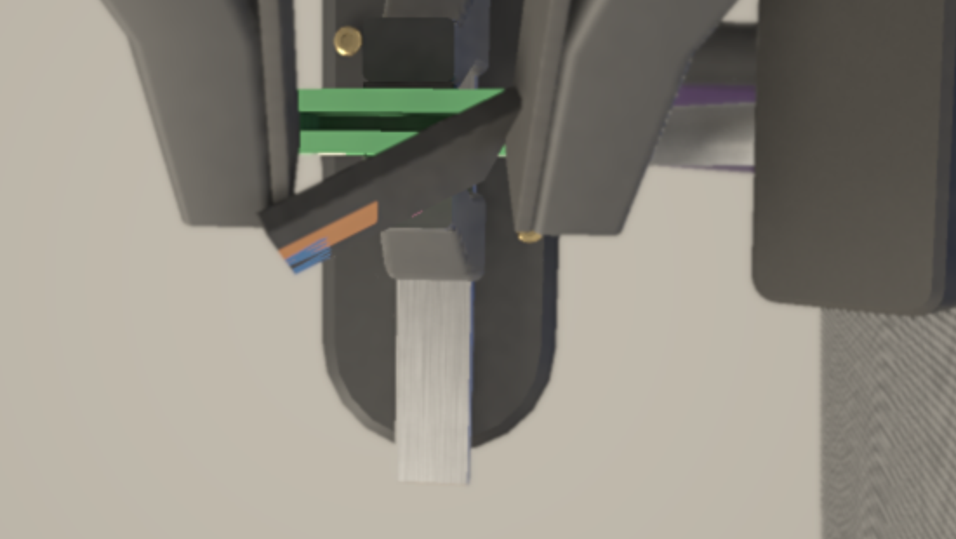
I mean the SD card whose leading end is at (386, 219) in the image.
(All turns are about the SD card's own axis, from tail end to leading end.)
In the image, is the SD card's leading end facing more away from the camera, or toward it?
away
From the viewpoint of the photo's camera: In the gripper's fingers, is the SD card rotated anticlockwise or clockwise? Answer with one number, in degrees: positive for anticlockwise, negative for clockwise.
28
